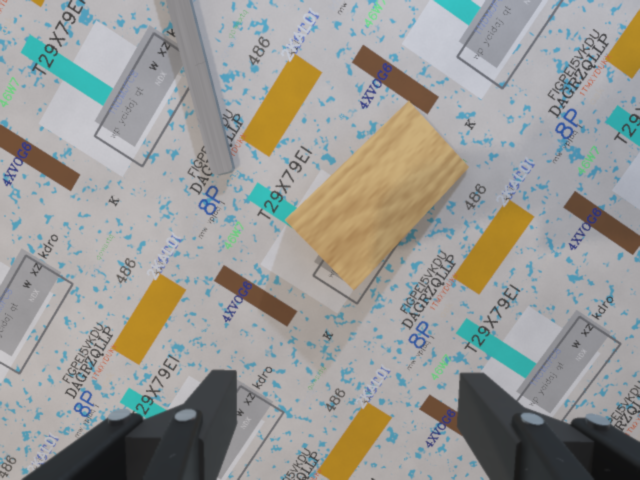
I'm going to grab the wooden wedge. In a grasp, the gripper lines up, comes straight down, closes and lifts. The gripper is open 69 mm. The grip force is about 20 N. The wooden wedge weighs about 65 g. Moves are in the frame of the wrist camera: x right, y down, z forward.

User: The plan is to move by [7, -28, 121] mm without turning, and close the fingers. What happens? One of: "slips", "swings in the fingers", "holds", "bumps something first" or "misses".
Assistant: slips
